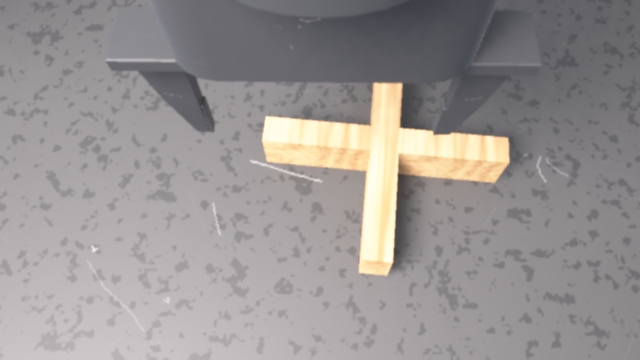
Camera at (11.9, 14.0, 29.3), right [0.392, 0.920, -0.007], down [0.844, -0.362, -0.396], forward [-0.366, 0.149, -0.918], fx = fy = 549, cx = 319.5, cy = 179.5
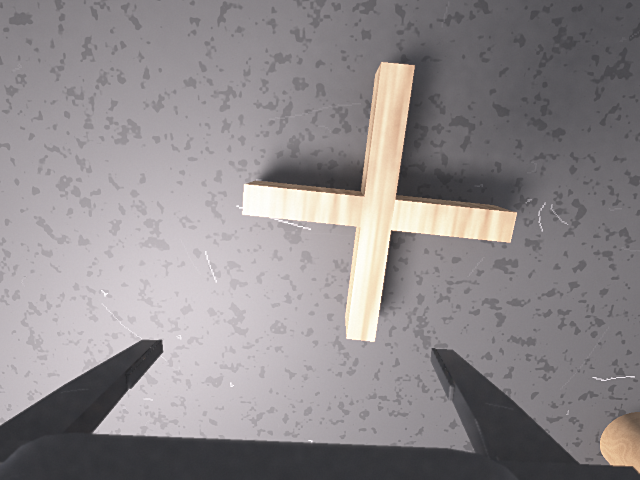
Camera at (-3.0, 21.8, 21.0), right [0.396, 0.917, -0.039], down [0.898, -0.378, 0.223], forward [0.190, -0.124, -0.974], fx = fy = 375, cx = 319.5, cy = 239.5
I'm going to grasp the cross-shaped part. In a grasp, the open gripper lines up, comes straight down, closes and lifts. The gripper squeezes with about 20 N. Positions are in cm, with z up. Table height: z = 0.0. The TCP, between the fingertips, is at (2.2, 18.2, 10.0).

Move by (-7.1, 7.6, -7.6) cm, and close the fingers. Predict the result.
It's held firmly, and lifts cleanly.

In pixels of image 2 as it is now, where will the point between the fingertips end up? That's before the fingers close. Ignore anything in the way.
(399, 79)

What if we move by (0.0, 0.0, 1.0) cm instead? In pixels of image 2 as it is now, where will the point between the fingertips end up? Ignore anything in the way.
(291, 366)

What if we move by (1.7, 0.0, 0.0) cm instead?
(315, 392)
